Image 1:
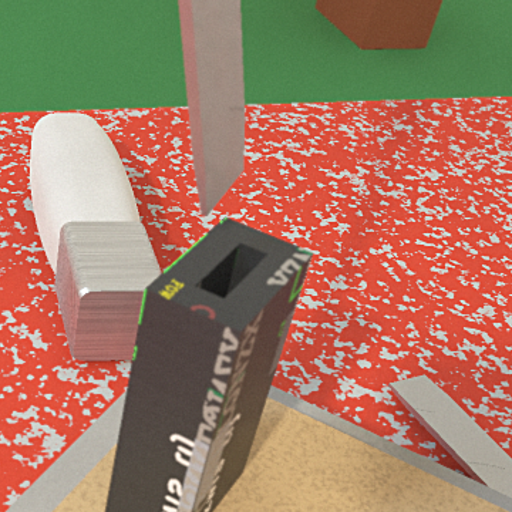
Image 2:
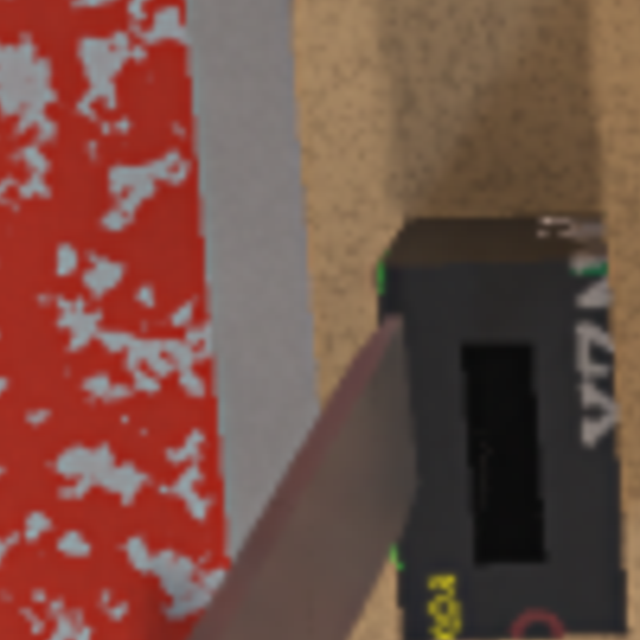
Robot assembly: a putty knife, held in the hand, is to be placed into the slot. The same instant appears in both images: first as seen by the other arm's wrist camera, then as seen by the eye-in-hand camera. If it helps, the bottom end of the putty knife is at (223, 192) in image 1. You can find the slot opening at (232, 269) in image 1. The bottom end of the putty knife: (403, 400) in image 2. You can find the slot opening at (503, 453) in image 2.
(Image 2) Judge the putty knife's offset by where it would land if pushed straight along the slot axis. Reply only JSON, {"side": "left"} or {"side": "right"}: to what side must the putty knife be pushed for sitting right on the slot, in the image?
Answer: {"side": "right"}
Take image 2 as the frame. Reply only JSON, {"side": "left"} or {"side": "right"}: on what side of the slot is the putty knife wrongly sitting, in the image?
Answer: {"side": "left"}
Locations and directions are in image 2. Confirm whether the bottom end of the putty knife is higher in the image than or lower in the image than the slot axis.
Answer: higher
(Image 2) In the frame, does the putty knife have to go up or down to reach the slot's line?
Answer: It has to go down in the frame.
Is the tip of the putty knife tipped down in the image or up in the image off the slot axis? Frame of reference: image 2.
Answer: up
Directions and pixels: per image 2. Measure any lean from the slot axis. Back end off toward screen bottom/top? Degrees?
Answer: Toward screen bottom, 14°
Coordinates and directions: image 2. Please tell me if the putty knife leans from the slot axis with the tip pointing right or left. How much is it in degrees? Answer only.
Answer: 9° right
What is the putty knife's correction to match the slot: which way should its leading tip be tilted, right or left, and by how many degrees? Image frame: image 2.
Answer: Left, 9 degrees
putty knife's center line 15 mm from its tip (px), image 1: (216, 94)
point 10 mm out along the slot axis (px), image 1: (248, 205)
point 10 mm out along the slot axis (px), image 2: (500, 474)
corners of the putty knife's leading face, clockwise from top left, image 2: (387, 315), (401, 315), (418, 483), (404, 483)
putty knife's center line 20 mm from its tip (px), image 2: (334, 526)
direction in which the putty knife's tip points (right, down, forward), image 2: [0.00, -0.45, 0.89]
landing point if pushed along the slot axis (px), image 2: (408, 386)
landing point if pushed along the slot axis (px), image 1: (211, 241)
